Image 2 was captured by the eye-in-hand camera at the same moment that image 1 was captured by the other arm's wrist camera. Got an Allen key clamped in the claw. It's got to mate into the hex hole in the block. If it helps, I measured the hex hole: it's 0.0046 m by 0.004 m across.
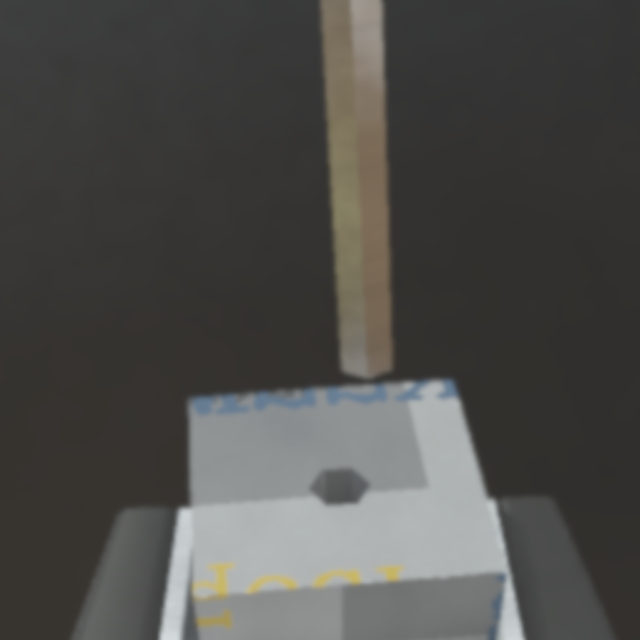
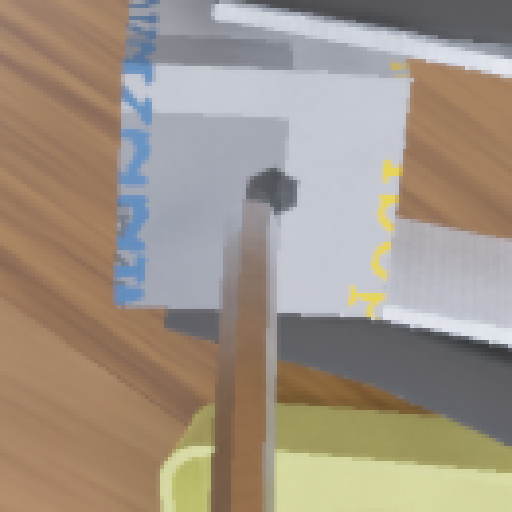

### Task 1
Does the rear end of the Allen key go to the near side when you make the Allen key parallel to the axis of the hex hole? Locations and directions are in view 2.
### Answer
yes

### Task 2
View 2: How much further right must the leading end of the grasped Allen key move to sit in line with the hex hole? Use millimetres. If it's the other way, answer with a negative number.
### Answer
1.7

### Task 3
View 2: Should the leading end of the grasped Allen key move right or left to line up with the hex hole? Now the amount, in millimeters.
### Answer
1.7 mm right

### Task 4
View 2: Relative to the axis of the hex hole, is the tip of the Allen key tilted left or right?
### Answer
right

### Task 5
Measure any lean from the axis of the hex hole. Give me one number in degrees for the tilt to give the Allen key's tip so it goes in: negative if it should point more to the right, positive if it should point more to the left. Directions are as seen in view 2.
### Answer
+2°

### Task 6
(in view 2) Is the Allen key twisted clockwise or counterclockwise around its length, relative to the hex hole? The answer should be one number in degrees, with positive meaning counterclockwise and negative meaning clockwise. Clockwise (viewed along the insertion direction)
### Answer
24

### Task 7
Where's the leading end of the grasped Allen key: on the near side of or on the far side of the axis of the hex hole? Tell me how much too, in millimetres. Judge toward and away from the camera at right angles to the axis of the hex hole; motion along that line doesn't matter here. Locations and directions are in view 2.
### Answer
2.4 mm to the near side

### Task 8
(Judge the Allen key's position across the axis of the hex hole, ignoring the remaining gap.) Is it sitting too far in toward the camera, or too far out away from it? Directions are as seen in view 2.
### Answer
Too far in toward the camera
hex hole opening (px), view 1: (339, 486)
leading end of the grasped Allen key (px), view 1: (366, 364)
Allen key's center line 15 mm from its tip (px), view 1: (358, 168)
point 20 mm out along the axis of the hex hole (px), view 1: (337, 249)
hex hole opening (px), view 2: (272, 192)
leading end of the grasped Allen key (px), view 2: (251, 219)
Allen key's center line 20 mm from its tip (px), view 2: (246, 364)
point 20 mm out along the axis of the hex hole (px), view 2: (280, 315)
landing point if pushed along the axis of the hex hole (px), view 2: (249, 166)
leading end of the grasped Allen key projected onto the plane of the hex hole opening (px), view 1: (365, 467)

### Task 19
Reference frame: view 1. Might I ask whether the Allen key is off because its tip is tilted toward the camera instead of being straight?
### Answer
Yes

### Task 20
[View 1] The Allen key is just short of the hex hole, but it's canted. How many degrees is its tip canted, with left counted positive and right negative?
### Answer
-2°

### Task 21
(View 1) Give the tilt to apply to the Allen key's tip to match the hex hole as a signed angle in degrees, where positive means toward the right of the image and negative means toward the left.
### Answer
-2°
